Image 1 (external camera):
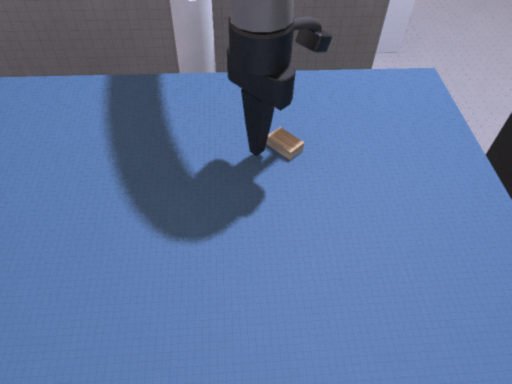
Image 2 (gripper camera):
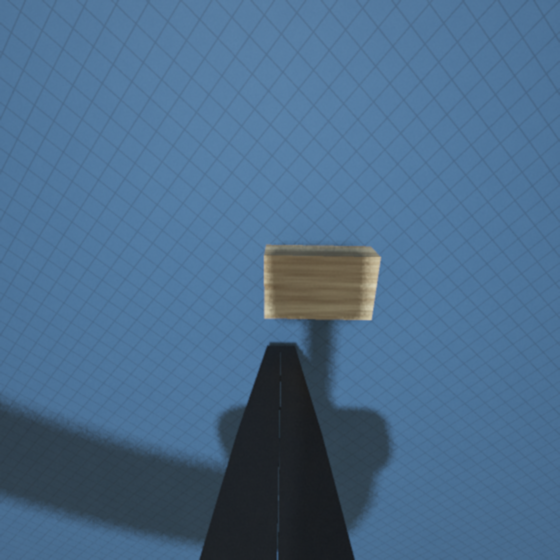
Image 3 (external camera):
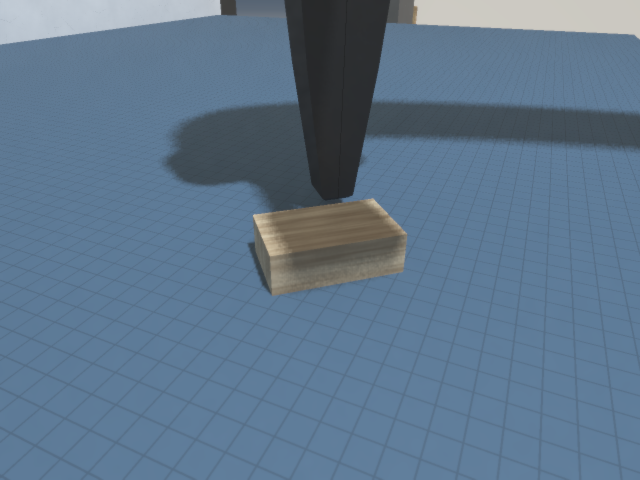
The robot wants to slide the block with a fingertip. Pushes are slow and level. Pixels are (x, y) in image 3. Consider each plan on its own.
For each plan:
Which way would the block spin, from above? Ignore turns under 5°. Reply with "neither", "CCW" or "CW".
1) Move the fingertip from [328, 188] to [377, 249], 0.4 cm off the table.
CW
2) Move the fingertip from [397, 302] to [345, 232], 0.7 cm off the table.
CCW
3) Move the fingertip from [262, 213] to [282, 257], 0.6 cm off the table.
CCW
